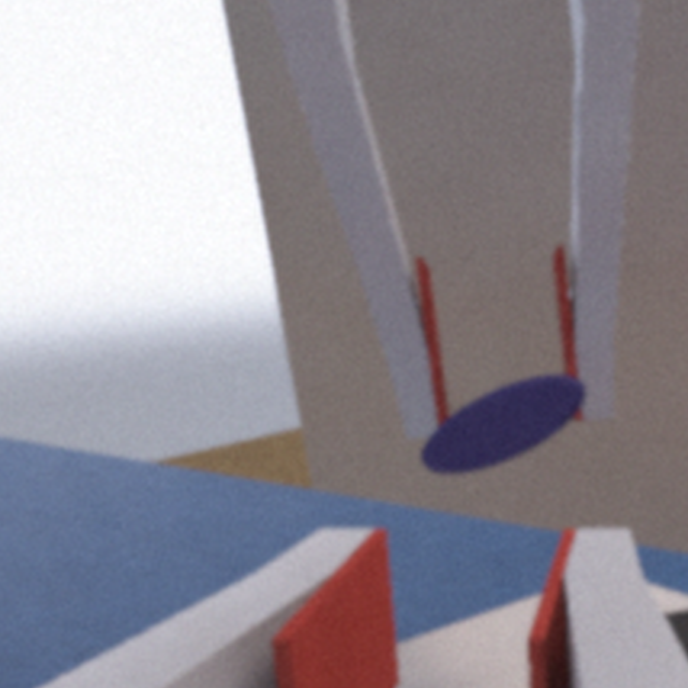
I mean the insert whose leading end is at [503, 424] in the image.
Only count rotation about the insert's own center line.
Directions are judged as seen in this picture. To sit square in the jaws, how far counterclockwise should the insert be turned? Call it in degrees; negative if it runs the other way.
-20

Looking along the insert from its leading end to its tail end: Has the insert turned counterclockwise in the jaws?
yes

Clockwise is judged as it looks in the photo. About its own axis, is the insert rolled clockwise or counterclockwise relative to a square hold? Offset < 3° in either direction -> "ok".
counterclockwise
